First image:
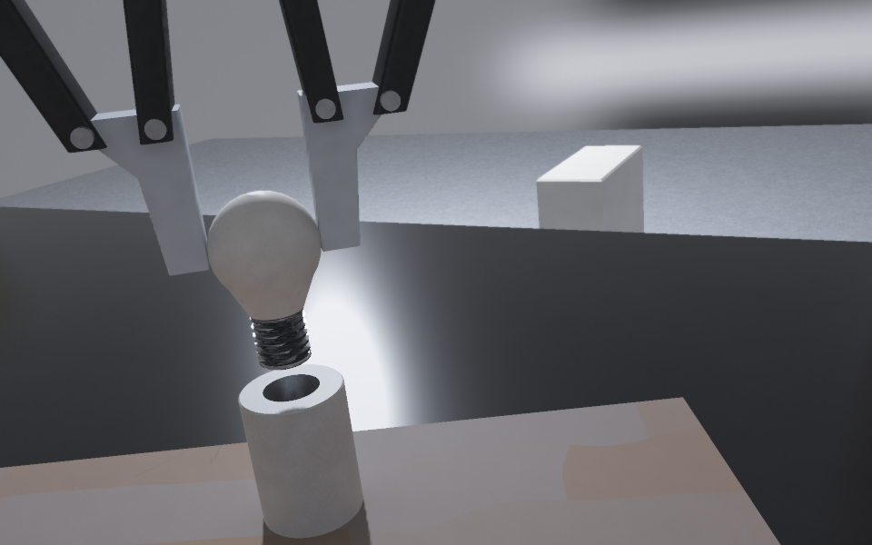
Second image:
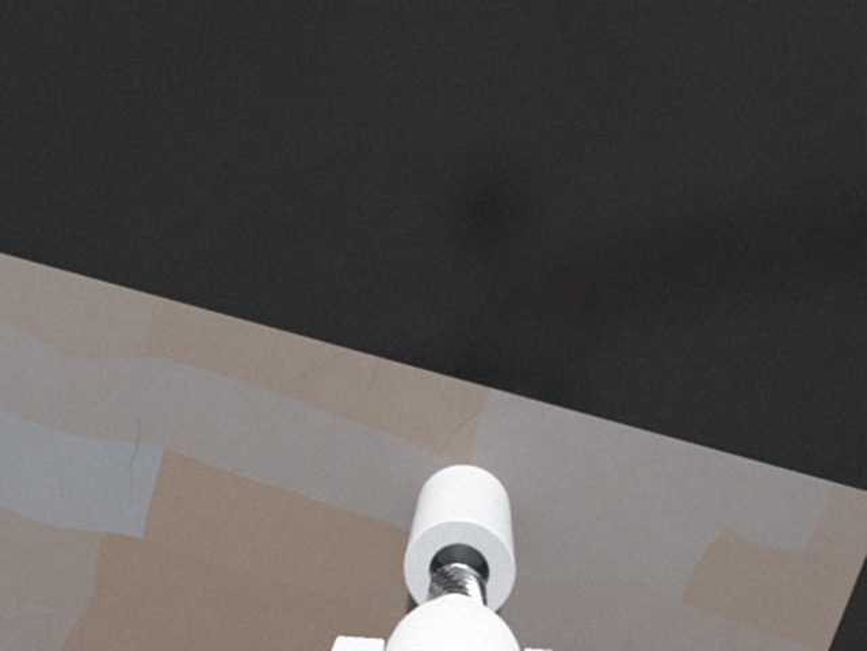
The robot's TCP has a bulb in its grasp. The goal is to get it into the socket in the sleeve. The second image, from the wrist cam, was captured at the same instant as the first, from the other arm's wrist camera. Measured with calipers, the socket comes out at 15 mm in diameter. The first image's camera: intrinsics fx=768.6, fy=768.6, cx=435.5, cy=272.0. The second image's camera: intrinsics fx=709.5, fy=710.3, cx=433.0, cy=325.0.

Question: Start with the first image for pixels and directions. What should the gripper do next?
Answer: It's lined up and straight, so guide it straight in.
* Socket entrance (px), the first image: [291, 387]
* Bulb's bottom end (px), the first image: [285, 359]
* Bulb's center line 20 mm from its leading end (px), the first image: [272, 286]
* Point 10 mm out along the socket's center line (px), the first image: [284, 353]
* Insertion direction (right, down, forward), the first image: [0.11, 0.94, 0.33]
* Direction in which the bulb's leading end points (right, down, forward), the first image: [0.10, 0.94, 0.33]
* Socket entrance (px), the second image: [459, 571]
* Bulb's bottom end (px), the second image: [457, 590]
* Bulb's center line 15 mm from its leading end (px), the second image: [455, 627]
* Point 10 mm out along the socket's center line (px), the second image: [457, 593]
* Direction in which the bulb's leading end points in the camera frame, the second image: [0.06, -0.16, 0.99]
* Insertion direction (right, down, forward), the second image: [0.07, -0.16, 0.99]
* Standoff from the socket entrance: 8.4 mm
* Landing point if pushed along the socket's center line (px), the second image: [458, 572]
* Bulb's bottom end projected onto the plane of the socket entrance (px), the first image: [291, 387]
